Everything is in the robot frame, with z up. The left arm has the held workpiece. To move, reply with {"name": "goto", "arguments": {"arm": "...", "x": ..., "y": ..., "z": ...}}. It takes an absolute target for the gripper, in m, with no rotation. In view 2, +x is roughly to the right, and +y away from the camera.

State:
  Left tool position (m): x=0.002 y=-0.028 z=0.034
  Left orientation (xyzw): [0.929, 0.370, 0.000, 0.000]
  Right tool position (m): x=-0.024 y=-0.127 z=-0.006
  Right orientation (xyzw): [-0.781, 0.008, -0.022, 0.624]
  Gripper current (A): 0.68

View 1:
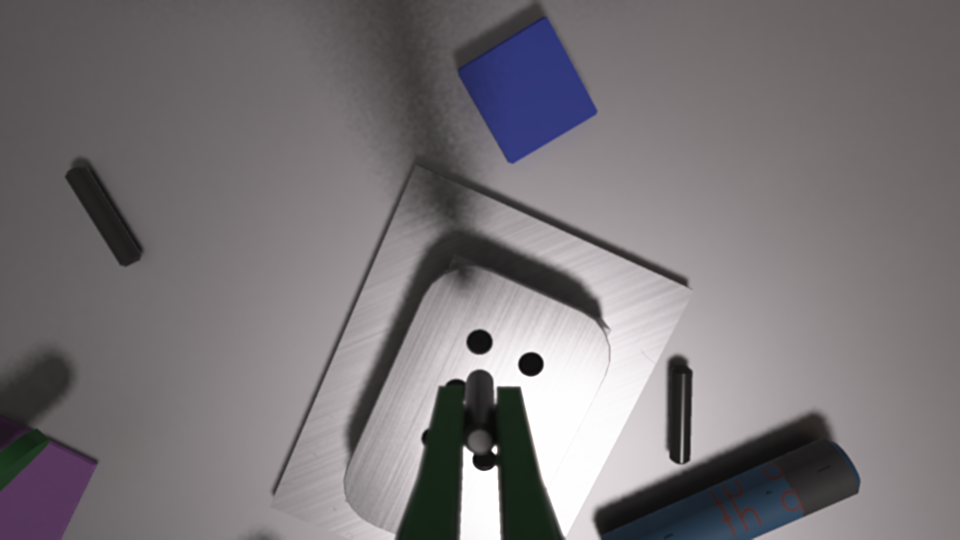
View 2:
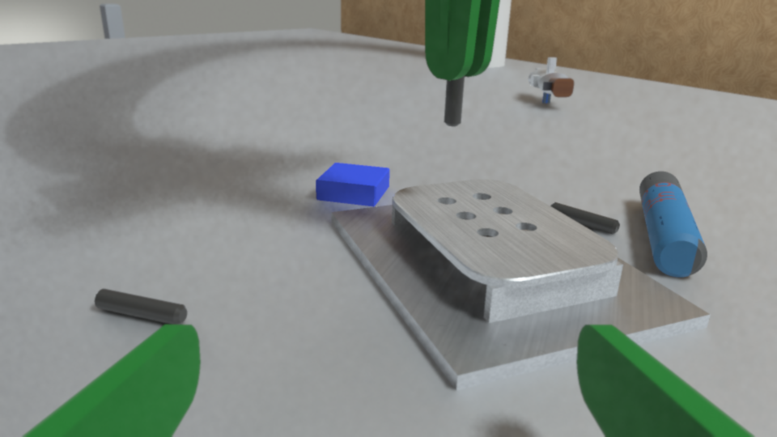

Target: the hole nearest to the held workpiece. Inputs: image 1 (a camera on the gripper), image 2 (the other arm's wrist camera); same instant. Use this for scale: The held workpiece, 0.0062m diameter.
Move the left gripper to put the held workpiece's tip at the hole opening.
{"name": "goto", "arguments": {"arm": "left", "x": 0.002, "y": -0.028, "z": 0.005}}
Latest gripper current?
0.68 A
